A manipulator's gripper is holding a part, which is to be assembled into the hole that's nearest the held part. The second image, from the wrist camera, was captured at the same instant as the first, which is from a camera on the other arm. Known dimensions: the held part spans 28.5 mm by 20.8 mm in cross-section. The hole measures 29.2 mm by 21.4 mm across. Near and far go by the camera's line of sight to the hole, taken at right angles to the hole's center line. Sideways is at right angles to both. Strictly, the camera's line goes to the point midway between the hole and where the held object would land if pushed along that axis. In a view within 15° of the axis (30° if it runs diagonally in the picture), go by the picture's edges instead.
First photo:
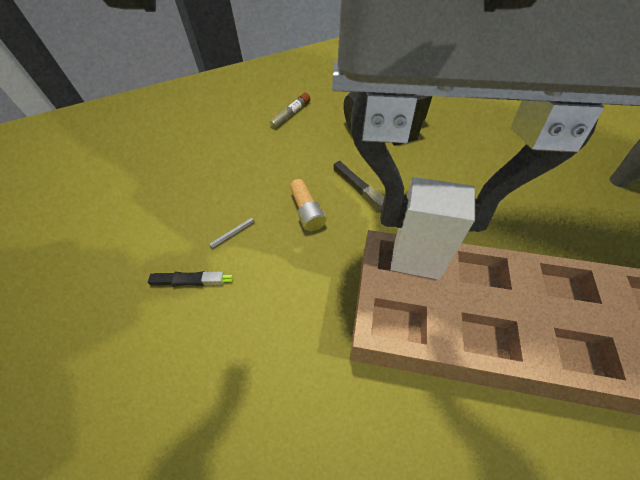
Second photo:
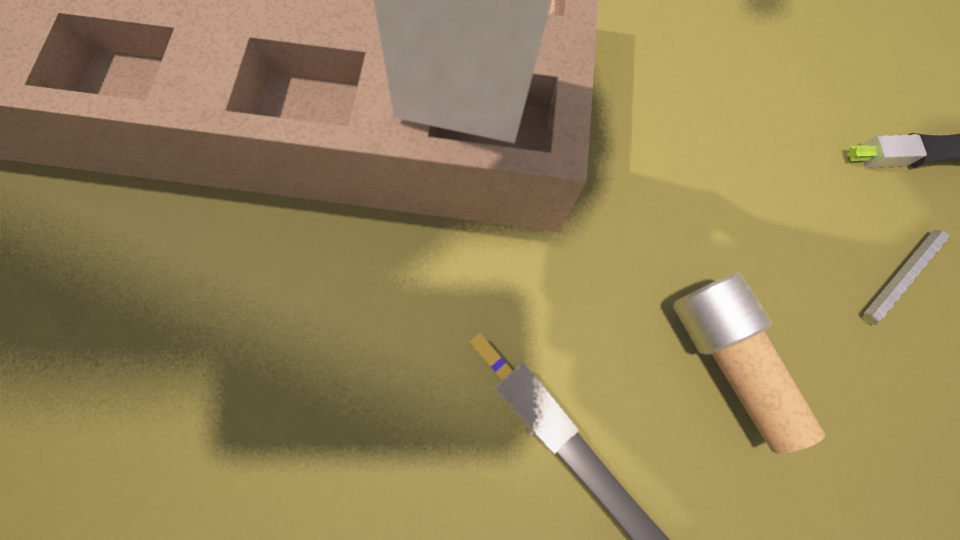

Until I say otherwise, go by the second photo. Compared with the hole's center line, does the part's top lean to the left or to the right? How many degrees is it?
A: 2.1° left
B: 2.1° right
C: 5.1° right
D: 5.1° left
B
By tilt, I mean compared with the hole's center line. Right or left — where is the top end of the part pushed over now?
It is pushed over to the right.
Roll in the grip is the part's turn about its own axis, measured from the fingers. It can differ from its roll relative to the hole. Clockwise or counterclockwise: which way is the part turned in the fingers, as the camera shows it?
clockwise
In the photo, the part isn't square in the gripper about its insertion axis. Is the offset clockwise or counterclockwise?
Clockwise
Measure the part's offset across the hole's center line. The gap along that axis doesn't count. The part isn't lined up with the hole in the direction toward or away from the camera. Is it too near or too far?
Too far
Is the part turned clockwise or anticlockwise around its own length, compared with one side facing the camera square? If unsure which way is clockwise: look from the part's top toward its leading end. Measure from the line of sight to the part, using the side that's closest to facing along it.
clockwise
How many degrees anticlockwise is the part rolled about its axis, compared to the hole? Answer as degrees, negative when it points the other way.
-3.8
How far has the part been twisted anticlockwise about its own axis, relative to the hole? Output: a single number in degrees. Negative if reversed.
-3.8
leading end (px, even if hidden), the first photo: (416, 260)
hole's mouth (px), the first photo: (402, 257)
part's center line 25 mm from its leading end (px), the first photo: (425, 237)
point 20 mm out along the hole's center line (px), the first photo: (410, 239)
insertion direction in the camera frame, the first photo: [0.01, 0.55, 0.84]
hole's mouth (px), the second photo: (494, 106)
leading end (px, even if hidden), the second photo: (463, 95)
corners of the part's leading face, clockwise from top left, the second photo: (417, 51), (524, 74), (511, 141), (398, 117)
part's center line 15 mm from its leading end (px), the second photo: (465, 49)
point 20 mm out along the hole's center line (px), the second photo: (501, 43)
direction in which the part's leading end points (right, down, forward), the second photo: [-0.07, 0.27, 0.96]
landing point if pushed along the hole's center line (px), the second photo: (463, 97)
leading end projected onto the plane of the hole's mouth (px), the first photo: (415, 261)
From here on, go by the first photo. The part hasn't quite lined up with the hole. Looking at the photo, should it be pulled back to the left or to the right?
It should be pulled back to the left.
